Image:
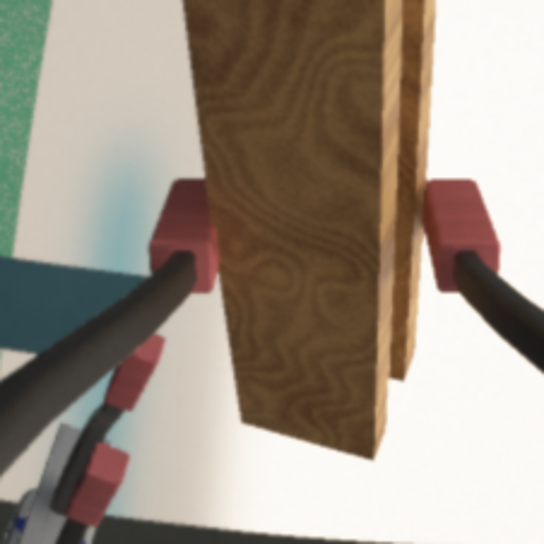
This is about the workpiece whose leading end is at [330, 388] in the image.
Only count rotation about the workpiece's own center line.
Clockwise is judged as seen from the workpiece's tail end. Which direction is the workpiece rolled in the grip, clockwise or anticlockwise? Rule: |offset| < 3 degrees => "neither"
clockwise
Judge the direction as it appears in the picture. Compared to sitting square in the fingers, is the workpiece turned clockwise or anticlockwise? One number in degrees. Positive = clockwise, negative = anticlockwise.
+20
